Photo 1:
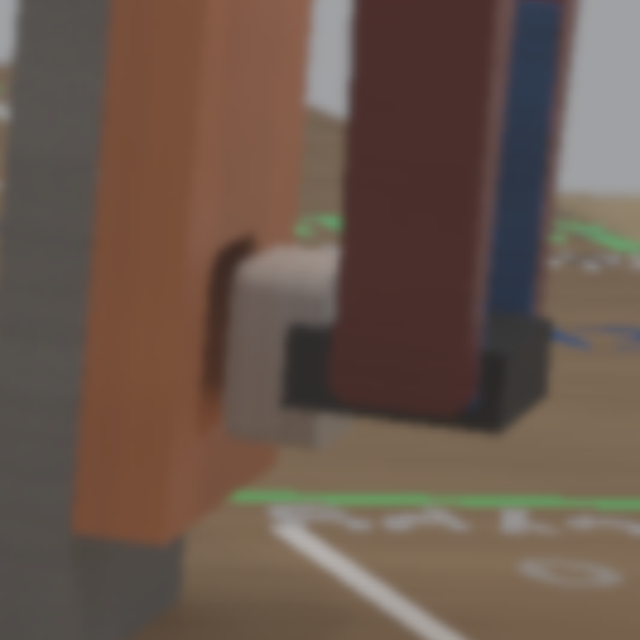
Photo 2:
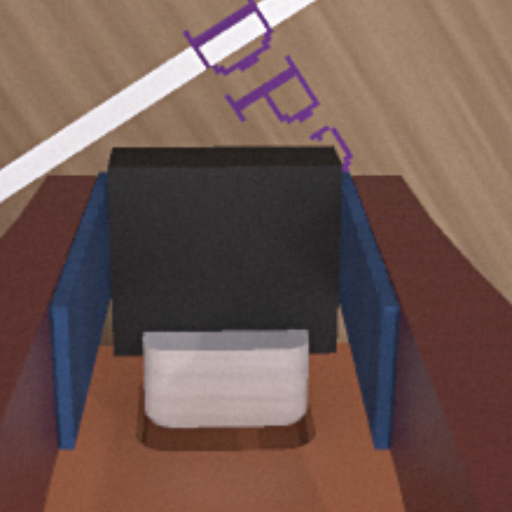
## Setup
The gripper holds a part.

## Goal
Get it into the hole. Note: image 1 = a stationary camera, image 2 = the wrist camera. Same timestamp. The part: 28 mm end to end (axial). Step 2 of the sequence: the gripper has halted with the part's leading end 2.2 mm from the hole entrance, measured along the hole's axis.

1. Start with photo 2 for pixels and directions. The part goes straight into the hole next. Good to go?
Yes. It's lined up and straight, so slide it straight in.
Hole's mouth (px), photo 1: (227, 337)
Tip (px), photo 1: (248, 340)
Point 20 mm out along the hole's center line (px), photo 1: (422, 362)
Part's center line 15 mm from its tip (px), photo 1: (394, 359)
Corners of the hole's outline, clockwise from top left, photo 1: (211, 258), (257, 235), (243, 414), (197, 444)
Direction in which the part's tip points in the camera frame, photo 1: [-0.94, -0.10, 0.33]
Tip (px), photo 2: (224, 391)
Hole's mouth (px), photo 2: (224, 408)
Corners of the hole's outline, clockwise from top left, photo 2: (146, 373), (296, 371), (312, 445), (141, 448)
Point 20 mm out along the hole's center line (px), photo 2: (223, 248)
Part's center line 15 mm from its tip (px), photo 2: (224, 272)
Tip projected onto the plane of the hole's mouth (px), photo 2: (224, 408)
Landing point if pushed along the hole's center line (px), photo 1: (227, 338)
